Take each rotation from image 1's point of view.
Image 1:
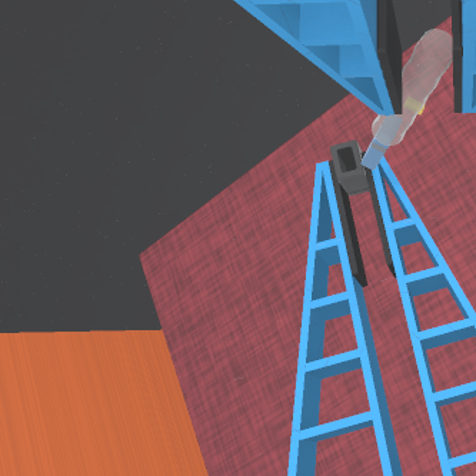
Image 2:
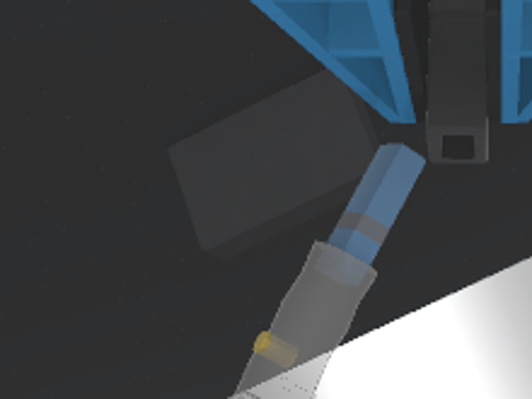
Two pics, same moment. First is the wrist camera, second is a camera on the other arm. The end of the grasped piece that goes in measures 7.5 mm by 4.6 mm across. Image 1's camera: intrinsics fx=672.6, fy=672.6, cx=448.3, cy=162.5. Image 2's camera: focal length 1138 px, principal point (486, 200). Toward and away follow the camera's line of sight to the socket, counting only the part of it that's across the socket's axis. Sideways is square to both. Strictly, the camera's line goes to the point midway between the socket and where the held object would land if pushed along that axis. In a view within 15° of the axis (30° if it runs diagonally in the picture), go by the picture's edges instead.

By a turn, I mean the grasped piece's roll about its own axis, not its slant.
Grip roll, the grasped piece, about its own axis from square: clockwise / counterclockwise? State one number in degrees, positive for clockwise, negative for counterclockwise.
+19
